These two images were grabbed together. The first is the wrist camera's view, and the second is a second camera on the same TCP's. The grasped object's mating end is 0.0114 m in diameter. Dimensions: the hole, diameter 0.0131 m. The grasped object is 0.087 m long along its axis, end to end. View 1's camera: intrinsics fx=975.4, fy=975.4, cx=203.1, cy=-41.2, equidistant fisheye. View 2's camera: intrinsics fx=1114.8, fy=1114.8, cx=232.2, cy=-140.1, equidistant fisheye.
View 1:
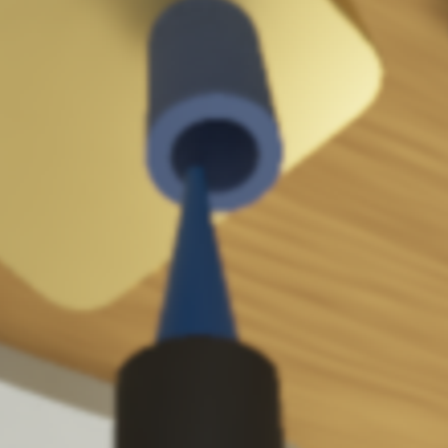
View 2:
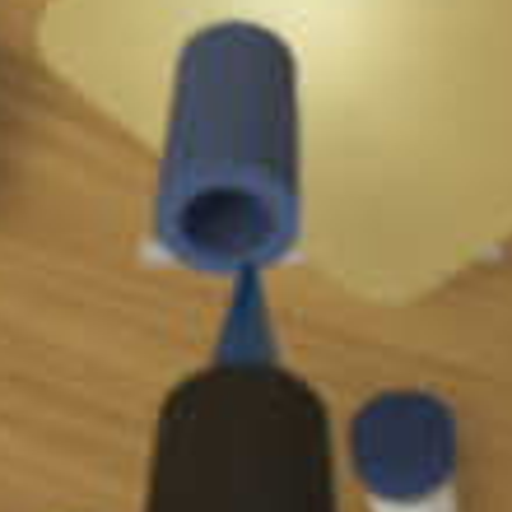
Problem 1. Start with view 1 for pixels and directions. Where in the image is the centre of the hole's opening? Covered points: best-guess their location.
[215, 156]

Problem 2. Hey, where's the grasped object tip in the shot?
[194, 172]

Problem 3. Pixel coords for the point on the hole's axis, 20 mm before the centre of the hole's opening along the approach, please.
[223, 237]

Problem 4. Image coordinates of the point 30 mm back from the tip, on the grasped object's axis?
[197, 351]

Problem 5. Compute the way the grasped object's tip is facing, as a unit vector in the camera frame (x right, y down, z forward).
[-0.02, -0.53, 0.85]

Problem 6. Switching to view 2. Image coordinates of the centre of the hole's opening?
[226, 223]

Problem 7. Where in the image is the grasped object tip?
[249, 267]

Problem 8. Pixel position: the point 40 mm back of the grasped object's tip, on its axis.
[242, 462]

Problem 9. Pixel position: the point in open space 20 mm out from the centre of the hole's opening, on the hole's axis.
[219, 328]

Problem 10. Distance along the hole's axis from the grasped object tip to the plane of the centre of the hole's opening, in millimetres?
7 mm

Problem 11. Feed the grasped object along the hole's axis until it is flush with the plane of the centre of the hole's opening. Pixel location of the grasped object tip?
[250, 232]

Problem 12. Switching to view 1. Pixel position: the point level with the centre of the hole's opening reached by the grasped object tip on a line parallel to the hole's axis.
[193, 146]

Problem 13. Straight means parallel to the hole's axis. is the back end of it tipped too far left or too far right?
left

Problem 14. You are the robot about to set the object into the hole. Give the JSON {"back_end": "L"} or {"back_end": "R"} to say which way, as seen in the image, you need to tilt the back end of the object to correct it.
{"back_end": "R"}

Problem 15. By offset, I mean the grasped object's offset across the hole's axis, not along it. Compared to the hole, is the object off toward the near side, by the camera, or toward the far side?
Toward the near side, 2 mm.

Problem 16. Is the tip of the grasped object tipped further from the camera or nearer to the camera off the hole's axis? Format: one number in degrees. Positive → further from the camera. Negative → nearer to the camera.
-12
